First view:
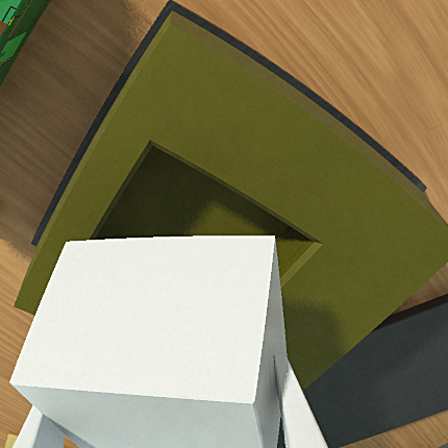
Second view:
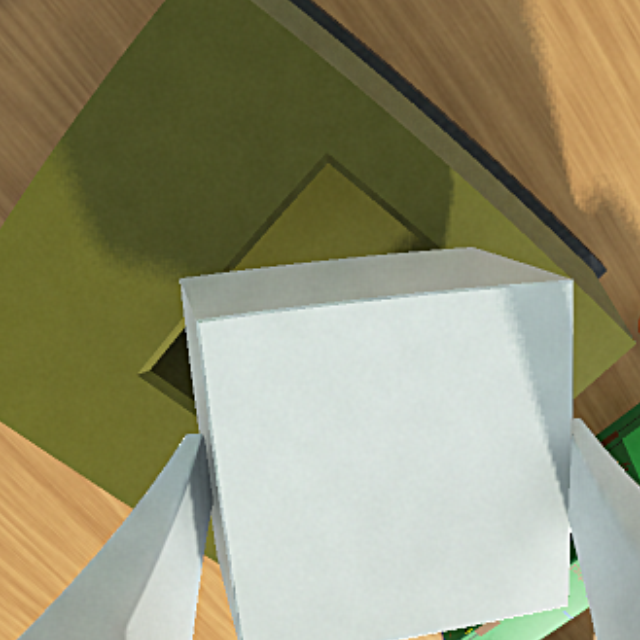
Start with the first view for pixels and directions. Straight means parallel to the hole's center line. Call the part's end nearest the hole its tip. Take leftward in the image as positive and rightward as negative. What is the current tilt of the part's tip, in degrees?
-12°
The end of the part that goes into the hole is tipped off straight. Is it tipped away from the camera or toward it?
toward
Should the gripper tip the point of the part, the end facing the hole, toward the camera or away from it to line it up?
Away from it
